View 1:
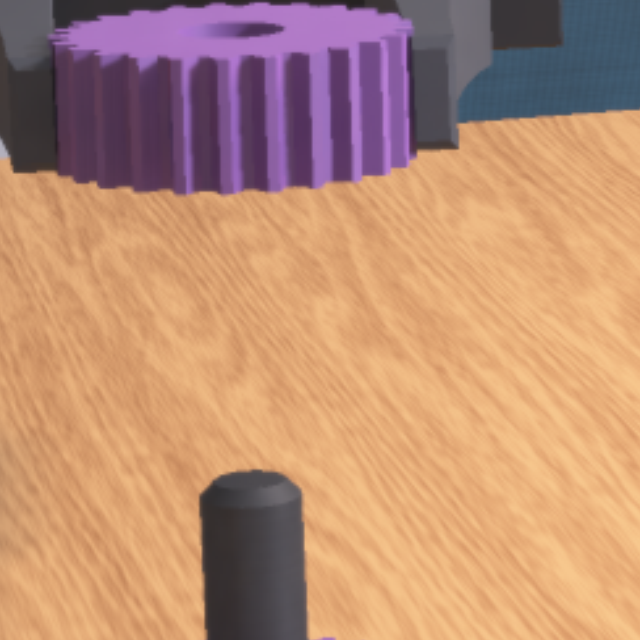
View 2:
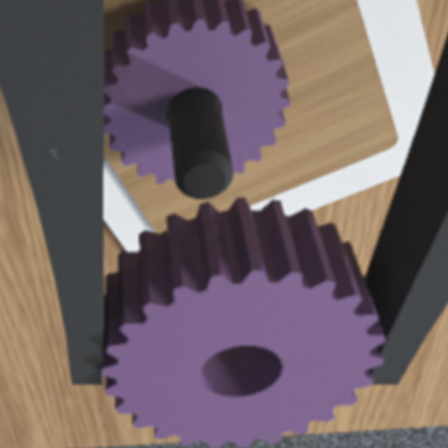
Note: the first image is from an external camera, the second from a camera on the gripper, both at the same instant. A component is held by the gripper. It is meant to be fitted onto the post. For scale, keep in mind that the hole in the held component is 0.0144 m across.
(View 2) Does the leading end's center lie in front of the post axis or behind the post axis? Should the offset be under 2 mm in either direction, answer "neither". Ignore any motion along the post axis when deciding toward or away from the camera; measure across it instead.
In front
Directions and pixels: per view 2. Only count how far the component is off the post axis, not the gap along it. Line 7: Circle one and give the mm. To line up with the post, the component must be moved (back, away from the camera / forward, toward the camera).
Back, away from the camera, 4.5 mm
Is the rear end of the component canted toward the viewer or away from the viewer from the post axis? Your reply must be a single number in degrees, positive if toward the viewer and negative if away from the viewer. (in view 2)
0
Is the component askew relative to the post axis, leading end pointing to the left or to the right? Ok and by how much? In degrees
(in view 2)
Left, 1°
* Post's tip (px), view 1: [249, 479]
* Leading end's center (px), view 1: [235, 160]
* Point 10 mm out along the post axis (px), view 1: [246, 406]
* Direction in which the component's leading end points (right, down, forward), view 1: [0.03, 1.00, 0.09]
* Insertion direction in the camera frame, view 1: [0.04, 0.99, 0.10]
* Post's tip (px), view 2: [204, 181]
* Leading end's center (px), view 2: [228, 300]
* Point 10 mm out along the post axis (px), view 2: [208, 209]
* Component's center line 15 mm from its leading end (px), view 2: [239, 360]
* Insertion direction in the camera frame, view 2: [0.00, -0.76, 0.65]
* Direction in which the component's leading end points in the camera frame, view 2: [-0.01, -0.75, 0.66]
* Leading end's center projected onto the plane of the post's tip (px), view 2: [207, 165]
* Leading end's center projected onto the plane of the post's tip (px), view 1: [249, 470]
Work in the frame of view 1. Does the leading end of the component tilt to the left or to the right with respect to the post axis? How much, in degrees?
Left, 1°
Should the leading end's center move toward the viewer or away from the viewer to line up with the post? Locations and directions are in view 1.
Toward
